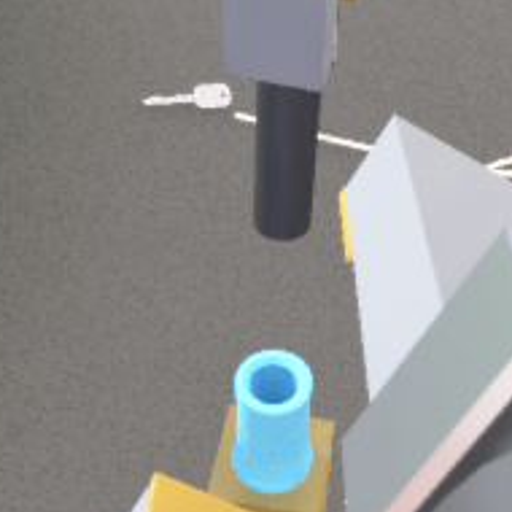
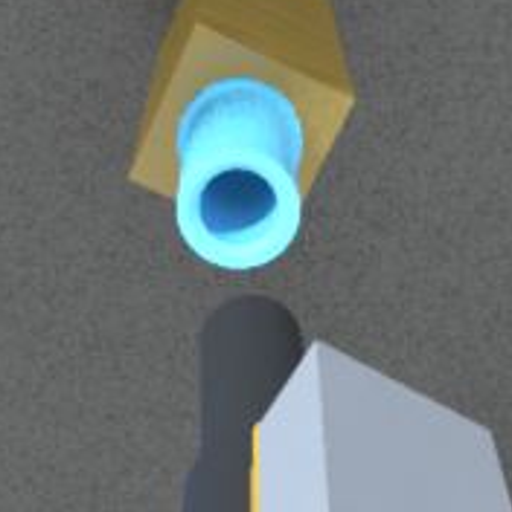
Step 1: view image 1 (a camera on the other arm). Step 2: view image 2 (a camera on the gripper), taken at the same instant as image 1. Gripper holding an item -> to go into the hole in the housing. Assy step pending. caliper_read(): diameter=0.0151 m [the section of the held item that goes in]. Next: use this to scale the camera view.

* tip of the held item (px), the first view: (281,225)
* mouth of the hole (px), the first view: (273,381)
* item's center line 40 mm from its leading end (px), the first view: (288,97)
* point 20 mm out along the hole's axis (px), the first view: (274,342)
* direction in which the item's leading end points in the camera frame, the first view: [-0.06, 0.67, 0.74]
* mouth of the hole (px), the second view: (238,210)
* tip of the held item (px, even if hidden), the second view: (250,339)
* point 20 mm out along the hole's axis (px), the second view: (237,248)
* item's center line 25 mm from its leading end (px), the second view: (258,409)
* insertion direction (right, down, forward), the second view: [-0.03, -0.51, 0.86]
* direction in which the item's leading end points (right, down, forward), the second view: [-0.07, -0.46, 0.89]
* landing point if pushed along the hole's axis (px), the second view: (249,193)
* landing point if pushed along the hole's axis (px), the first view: (277,371)

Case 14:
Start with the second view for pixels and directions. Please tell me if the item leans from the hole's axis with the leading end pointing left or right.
left

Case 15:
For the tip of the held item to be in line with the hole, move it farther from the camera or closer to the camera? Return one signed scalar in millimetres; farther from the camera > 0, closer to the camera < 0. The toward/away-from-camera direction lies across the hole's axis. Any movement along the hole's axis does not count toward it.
3

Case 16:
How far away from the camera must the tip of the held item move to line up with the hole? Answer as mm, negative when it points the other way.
3

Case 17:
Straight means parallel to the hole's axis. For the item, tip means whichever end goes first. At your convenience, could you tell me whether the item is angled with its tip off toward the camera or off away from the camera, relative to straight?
Away

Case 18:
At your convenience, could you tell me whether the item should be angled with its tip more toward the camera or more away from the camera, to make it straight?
Toward

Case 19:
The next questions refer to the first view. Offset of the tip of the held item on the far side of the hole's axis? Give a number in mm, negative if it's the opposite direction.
4

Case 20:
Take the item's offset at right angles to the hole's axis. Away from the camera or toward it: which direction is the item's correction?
Toward the camera.
